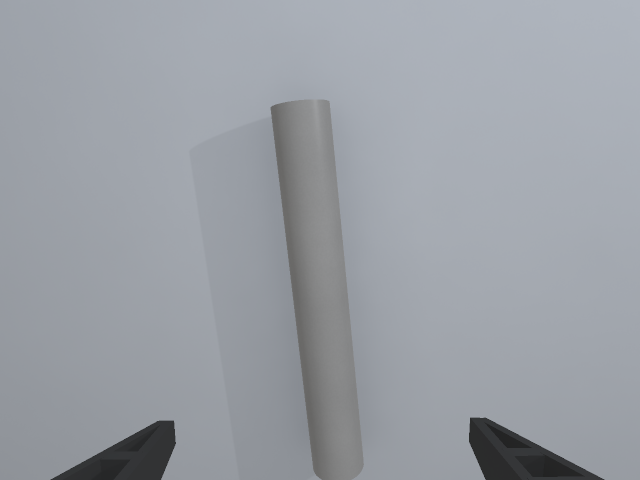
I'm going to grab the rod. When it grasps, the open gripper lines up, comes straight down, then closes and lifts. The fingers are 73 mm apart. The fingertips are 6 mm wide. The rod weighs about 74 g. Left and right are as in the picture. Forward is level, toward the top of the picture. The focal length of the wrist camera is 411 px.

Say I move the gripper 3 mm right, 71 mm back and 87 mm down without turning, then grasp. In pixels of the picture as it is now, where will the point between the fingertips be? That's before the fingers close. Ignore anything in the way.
(327, 451)

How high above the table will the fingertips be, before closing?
12 mm

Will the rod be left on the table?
No

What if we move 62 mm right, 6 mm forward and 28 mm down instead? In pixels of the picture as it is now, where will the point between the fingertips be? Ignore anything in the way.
(521, 356)

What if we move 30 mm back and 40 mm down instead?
(321, 438)
